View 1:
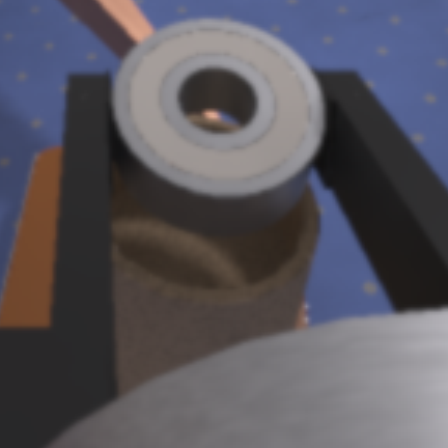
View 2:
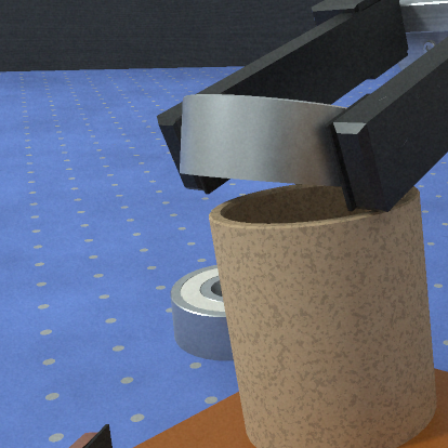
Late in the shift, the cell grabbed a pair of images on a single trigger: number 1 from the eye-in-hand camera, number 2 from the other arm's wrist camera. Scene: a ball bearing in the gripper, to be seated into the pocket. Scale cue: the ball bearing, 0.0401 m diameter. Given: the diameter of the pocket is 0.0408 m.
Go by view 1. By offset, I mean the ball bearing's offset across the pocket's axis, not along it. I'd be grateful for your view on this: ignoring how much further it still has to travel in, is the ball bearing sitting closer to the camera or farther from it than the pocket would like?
farther
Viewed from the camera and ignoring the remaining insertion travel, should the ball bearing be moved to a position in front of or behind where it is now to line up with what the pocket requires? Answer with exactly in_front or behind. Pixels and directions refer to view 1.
in_front
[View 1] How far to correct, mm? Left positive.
1 mm
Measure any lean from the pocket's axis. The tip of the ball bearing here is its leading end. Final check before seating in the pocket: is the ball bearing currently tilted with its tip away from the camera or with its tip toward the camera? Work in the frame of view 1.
It is tilted with its tip 14° away from the camera.
